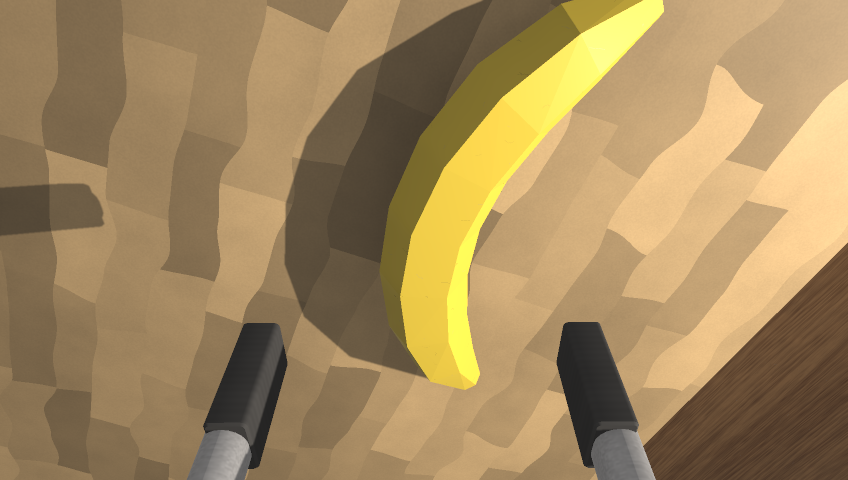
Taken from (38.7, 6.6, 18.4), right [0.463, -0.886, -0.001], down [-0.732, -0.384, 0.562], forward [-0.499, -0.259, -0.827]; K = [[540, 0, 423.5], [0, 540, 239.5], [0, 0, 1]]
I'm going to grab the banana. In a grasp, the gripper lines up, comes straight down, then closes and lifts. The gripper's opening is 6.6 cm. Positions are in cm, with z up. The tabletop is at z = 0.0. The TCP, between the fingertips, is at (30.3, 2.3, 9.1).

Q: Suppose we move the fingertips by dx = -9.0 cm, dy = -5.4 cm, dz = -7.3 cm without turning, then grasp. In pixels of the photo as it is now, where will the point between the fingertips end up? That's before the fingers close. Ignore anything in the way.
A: (437, 392)

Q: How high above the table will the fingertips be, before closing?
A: 1.7 cm

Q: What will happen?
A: It slips out of the fingers as they lift.
